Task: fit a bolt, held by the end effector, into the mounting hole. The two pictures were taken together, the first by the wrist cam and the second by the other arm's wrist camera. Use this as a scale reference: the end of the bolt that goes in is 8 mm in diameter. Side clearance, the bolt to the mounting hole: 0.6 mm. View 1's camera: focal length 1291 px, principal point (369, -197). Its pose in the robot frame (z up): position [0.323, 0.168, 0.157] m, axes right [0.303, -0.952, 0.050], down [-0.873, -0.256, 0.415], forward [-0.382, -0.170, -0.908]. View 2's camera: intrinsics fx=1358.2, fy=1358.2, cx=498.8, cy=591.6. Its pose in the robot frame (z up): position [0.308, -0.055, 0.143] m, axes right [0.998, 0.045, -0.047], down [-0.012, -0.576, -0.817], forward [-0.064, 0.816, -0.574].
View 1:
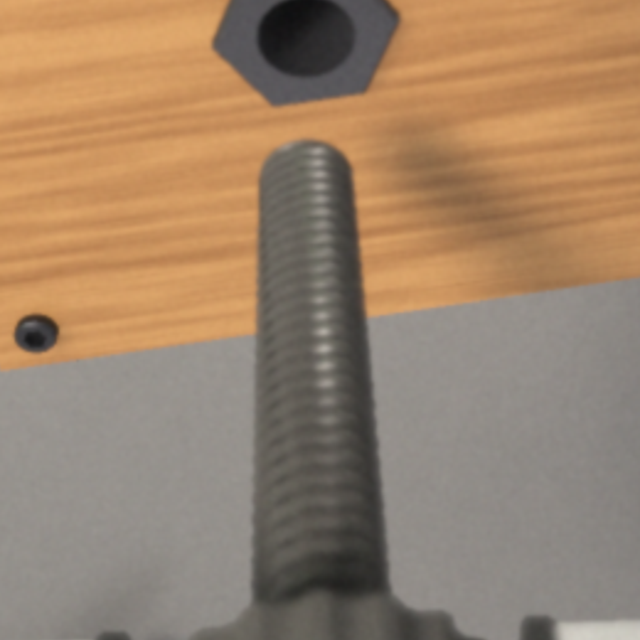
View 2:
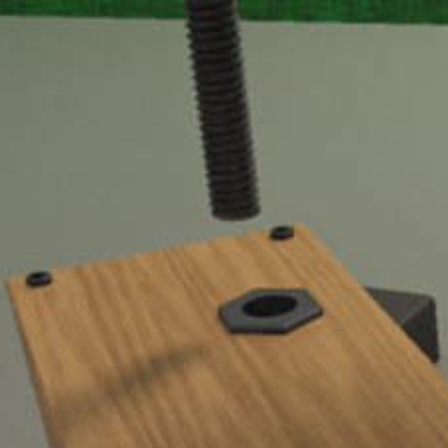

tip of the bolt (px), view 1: (305, 175)
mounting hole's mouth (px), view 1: (306, 36)
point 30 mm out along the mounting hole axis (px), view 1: (308, 281)
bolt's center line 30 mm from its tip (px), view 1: (317, 496)
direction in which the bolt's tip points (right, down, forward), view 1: [-0.07, -0.38, 0.92]
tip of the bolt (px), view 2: (236, 213)
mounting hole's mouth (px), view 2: (269, 306)
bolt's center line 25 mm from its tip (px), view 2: (214, 42)
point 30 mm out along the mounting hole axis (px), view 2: (240, 116)
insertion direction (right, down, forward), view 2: [0.05, 0.82, 0.57]
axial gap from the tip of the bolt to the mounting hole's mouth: 15.6 mm
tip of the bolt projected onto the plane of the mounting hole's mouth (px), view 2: (251, 308)
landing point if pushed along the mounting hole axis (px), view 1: (304, 62)
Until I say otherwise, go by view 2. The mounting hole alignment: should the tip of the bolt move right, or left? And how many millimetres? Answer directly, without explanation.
right, 2.8 mm
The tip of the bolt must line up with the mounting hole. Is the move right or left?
right
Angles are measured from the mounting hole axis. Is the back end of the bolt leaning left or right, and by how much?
Right, 2°
